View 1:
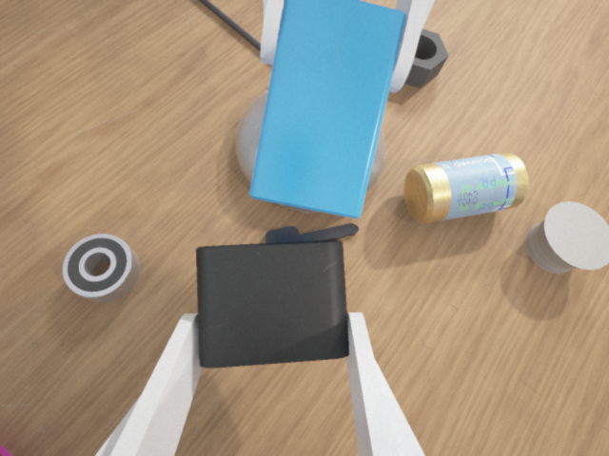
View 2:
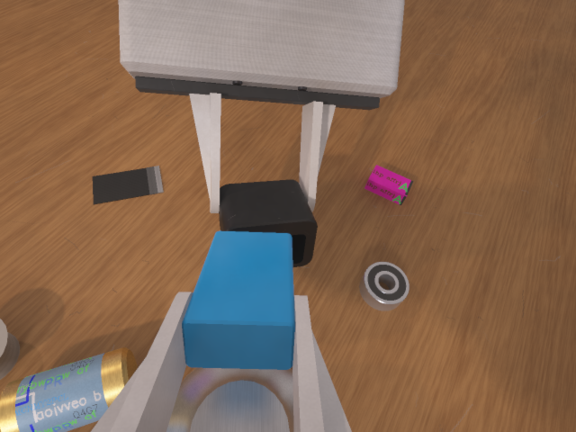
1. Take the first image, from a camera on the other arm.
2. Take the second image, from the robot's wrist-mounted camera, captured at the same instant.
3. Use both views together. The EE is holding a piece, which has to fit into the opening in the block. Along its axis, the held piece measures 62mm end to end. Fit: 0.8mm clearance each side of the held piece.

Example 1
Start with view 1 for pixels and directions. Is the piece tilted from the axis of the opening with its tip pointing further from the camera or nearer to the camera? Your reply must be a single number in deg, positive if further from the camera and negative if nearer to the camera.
14
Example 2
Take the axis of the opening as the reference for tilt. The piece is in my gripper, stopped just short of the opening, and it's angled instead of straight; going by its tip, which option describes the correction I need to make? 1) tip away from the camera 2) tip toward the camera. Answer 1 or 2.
2
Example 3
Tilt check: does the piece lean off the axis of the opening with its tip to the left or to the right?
left
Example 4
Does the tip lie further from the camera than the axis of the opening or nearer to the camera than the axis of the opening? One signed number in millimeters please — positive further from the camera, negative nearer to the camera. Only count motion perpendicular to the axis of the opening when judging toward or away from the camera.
-14.8
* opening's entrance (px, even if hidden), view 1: (271, 245)
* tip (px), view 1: (303, 205)
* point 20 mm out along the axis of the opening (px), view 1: (269, 191)
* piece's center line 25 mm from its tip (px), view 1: (318, 130)
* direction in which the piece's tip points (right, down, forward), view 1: [-0.20, 0.97, 0.15]
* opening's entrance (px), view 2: (270, 252)
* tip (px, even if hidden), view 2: (253, 250)
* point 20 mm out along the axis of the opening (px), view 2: (278, 280)
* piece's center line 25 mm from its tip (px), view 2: (248, 280)
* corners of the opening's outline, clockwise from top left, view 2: (235, 241), (306, 233), (302, 262), (236, 271)
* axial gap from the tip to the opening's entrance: 12.2 mm
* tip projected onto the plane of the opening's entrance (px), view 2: (249, 233)
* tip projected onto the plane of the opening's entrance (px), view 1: (305, 241)
